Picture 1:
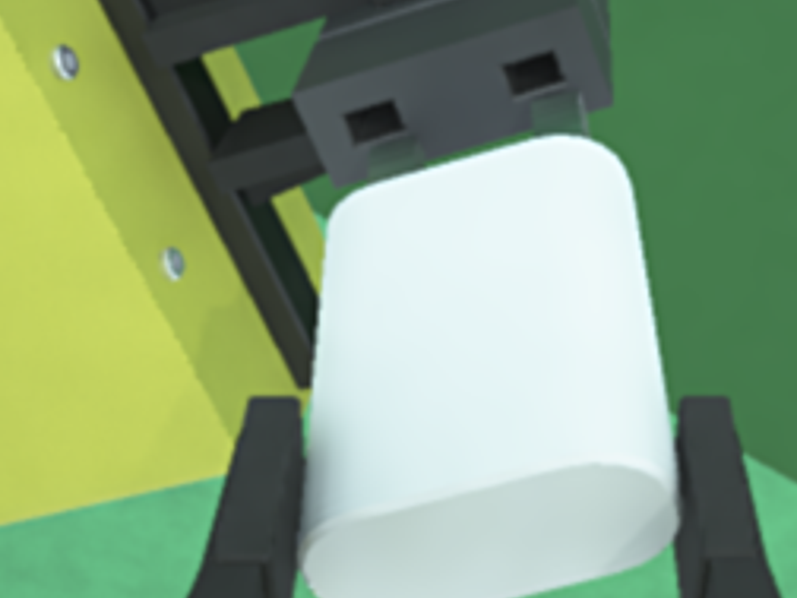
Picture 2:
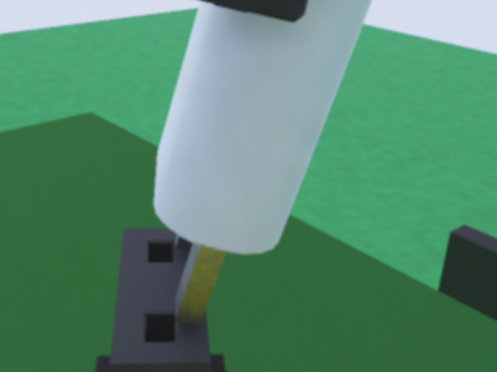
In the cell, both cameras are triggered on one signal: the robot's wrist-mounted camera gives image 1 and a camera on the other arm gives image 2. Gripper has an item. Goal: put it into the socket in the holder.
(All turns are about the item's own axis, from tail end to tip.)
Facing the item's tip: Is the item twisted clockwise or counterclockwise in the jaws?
Clockwise
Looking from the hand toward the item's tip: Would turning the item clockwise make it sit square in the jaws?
Yes
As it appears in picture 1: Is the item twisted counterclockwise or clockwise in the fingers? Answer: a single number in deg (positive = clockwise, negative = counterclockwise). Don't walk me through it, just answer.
-20
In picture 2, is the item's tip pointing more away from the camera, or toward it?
Away
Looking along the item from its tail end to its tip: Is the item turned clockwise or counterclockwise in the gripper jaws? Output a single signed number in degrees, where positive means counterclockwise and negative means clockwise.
20
